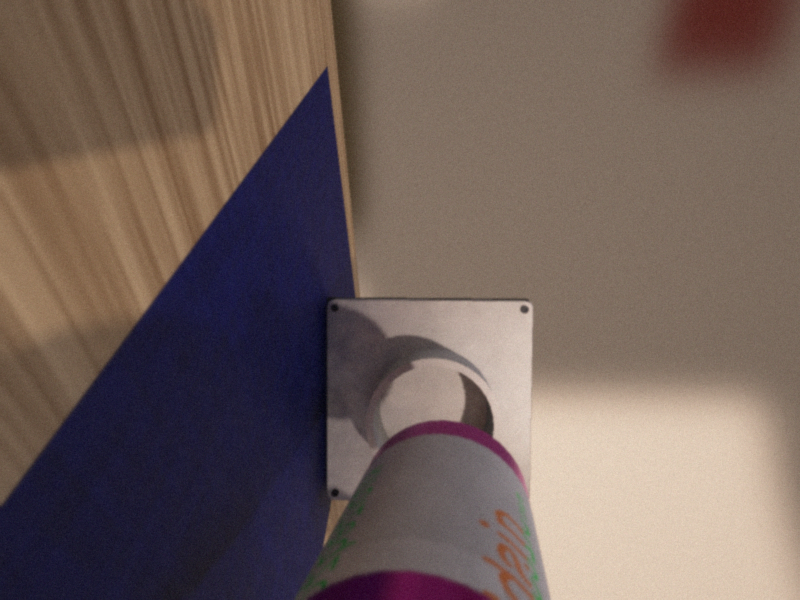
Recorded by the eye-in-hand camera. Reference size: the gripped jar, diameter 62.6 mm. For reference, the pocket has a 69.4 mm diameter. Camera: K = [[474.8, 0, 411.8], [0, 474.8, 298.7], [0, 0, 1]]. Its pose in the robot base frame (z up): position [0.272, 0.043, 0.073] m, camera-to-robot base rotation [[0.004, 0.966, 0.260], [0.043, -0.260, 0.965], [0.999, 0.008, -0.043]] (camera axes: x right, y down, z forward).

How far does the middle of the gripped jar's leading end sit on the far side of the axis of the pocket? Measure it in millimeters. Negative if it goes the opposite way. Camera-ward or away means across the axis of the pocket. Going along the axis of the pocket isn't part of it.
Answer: -0.2
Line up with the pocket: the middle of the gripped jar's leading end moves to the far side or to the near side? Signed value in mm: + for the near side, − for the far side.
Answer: -0.2
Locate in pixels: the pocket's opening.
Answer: [433, 425]
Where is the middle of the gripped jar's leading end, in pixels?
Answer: [444, 498]
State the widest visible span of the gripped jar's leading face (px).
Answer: 156 px
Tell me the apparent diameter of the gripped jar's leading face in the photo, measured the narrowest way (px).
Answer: 144 px
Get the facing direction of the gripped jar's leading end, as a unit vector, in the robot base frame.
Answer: [0.19, 0.98, 0.10]
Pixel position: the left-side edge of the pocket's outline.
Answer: [373, 426]
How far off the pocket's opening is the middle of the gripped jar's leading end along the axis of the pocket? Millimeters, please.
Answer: 91.5 mm
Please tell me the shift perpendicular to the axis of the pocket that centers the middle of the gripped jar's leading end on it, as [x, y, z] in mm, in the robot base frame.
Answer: [0.4, -0.1, -4.2]
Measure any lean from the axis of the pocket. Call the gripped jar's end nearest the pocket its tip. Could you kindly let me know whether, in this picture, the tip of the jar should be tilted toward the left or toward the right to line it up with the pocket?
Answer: The tip should be tilted toward the left.
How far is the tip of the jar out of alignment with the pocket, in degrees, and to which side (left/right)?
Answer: 5.6 degrees, right
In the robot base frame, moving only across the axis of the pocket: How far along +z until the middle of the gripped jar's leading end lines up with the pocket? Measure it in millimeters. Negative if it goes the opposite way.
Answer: -4.2
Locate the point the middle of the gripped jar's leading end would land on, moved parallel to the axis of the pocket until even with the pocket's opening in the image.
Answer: [440, 425]
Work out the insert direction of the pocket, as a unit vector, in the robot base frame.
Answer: [0.22, 0.98, 0.00]
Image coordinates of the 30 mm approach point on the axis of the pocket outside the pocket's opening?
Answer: [433, 443]
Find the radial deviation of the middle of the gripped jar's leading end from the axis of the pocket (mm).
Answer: 4.2 mm
